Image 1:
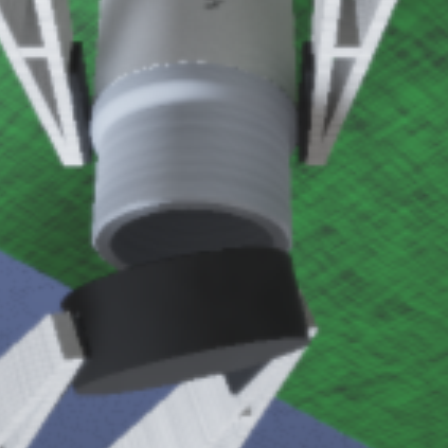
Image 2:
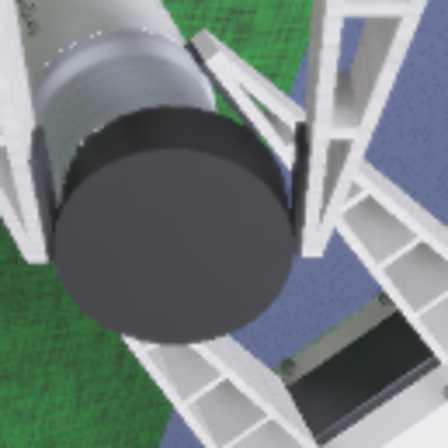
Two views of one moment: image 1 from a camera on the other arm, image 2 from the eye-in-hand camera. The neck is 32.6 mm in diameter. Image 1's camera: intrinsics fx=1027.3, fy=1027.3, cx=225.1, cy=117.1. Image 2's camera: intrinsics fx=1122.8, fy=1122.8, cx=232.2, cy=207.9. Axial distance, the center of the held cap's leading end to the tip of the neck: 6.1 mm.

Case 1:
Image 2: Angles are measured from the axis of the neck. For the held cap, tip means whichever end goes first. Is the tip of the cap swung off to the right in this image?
Yes.
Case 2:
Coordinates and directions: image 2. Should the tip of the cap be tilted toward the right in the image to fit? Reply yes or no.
no
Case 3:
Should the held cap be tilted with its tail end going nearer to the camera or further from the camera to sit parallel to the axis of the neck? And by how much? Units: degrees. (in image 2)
Further, 9.8°
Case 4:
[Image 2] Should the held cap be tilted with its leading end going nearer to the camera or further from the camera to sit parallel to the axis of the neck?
Nearer
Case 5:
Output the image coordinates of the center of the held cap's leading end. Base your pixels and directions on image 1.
(176, 280)
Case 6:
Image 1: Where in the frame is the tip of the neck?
(192, 246)
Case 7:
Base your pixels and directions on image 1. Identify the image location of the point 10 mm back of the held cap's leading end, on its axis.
(189, 343)
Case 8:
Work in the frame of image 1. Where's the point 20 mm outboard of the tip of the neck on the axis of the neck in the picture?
(190, 366)
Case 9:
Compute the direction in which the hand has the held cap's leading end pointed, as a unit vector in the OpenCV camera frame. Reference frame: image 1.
[-0.21, -0.92, 0.33]
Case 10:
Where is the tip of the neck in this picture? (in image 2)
(152, 190)
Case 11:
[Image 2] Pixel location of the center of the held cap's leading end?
(175, 204)
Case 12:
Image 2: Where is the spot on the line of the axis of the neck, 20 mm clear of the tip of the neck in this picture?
(186, 262)
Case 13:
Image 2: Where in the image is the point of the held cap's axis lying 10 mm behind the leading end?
(174, 238)
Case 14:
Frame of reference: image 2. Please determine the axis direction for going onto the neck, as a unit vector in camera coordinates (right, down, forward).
[-0.32, -0.58, 0.75]
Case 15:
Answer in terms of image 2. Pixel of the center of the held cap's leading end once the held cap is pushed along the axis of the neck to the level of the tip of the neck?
(165, 183)
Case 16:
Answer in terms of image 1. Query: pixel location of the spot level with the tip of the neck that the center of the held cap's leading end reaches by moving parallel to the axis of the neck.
(177, 245)
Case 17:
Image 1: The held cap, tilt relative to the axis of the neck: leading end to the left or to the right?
Left
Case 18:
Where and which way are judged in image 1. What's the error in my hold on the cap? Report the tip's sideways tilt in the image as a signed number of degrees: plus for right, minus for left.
-12.6°
